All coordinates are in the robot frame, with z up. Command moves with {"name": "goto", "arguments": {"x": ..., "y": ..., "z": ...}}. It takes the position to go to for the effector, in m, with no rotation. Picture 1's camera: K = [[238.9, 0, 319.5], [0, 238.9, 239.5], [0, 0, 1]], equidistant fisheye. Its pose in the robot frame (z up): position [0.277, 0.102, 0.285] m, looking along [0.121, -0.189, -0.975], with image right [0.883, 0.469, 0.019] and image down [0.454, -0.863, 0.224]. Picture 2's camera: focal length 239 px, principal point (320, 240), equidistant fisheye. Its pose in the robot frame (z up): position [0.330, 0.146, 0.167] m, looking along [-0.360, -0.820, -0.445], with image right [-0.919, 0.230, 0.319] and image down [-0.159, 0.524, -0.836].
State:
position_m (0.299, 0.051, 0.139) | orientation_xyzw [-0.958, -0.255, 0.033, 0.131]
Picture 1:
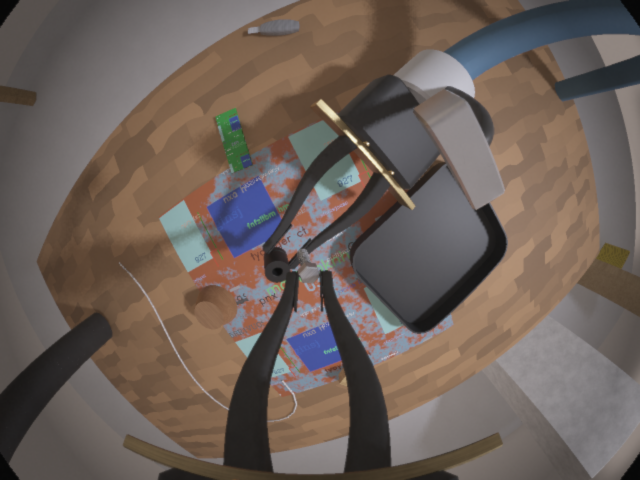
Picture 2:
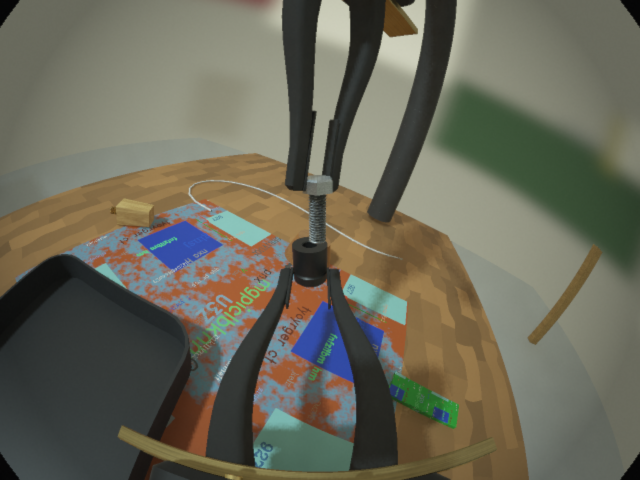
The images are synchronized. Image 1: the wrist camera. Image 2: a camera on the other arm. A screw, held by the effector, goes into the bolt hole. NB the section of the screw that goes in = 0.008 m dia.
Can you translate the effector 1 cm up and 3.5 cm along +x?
{"name": "goto", "arguments": {"x": 0.334, "y": 0.051, "z": 0.149}}
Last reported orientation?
[-0.958, -0.255, 0.033, 0.131]
